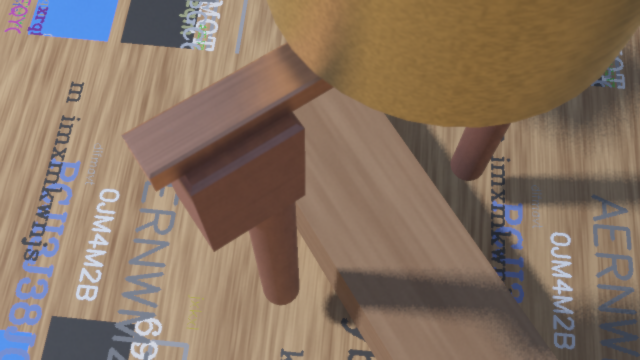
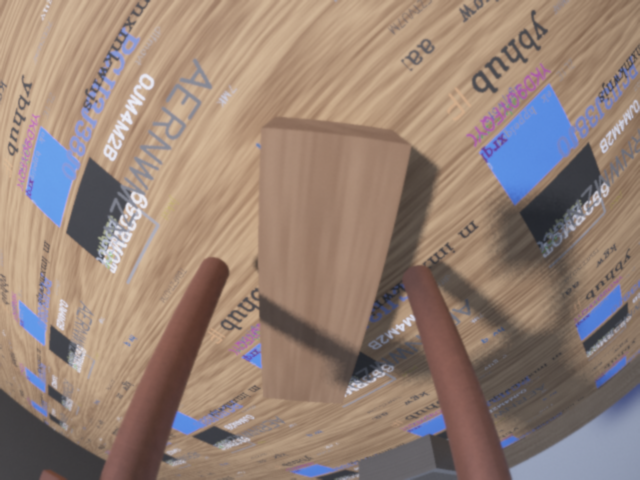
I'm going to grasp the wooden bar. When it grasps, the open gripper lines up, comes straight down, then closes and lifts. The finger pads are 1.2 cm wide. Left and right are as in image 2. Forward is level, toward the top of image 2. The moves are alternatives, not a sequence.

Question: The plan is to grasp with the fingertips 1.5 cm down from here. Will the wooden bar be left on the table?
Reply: No.

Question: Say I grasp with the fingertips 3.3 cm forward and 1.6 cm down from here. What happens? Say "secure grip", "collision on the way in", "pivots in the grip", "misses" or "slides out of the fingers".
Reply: secure grip

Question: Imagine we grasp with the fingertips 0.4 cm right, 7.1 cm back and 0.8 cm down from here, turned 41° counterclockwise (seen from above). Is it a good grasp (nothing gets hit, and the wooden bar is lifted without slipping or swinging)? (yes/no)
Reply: no

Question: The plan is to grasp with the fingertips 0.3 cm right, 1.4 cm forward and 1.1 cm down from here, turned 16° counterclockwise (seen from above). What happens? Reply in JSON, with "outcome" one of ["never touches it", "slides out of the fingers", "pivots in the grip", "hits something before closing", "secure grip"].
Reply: {"outcome": "secure grip"}

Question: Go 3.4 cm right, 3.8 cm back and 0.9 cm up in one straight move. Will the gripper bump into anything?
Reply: Yes.

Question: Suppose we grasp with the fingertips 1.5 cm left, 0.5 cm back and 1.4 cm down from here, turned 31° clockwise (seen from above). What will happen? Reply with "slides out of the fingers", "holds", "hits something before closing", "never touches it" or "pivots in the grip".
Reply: hits something before closing
